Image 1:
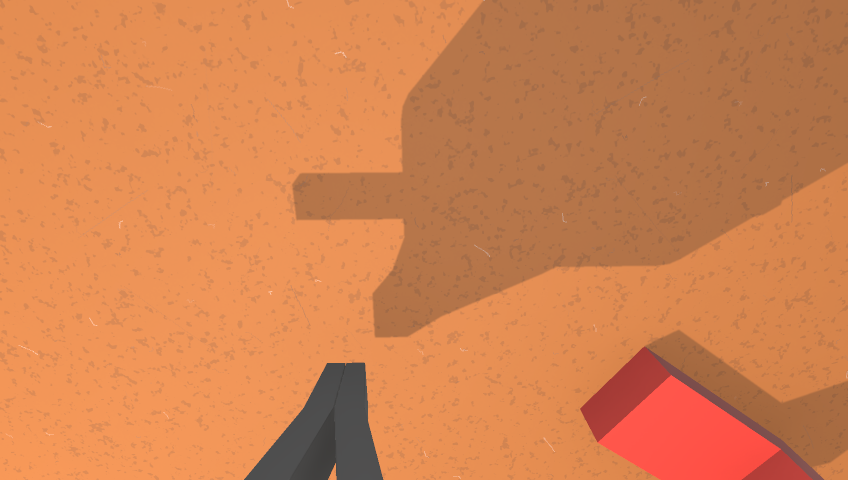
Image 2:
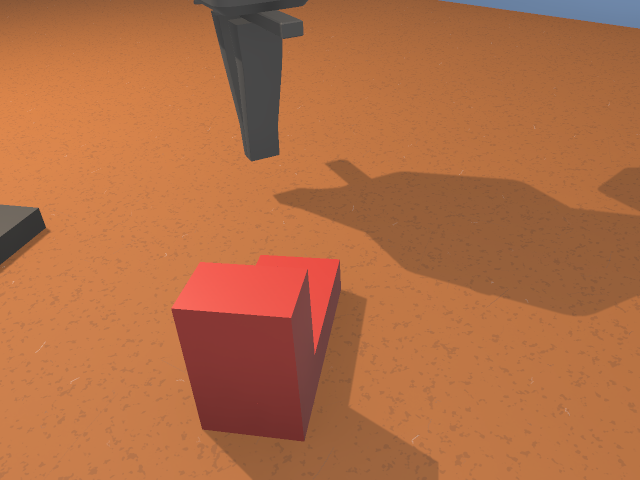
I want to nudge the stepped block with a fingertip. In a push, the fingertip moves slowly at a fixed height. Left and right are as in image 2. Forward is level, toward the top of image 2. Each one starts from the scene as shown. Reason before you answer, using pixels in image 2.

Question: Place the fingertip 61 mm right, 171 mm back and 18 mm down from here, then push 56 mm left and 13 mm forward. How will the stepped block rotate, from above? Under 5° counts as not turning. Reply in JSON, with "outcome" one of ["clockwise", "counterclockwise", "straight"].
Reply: Center of mass: (268, 334)
Path: (421, 436) to (238, 409)
Looking along the push, its line passes 22 mm left of the center of mass.
Pushing on the left turns it clockwise.
Answer: {"outcome": "clockwise"}

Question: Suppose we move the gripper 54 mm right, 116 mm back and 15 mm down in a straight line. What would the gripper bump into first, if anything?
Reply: Path of the gripper's tip: (262, 154) to (381, 310)
Height above the table: 23 mm to 8 mm
After 91 mm, a finger hits the stepped block at (325, 258).
Answer: The stepped block

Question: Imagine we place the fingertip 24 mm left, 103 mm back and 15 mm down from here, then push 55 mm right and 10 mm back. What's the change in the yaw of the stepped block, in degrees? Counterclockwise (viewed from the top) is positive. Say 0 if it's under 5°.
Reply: Center of mass: (268, 334)
Path: (183, 297) to (320, 307)
Looking along the push, its line passes 27 mm left of the center of mass.
Pushing on the left turns it clockwise.
Answer: -46

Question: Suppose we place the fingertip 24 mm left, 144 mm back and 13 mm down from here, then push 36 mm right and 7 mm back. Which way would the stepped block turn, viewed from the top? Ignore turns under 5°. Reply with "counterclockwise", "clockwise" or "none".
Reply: Center of mass: (268, 334)
Path: (160, 368) to (264, 379)
Looking along the push, its line passes 12 mm right of the center of mass.
Pushing on the right turns it counterclockwise.
Answer: counterclockwise

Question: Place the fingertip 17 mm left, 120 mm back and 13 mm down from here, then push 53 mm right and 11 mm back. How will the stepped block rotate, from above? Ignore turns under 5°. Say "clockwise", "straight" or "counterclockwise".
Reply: Center of mass: (268, 334)
Path: (192, 321) to (334, 335)
Looking along the push, its line passes 11 mm left of the center of mass.
Pushing on the left turns it clockwise.
Answer: clockwise
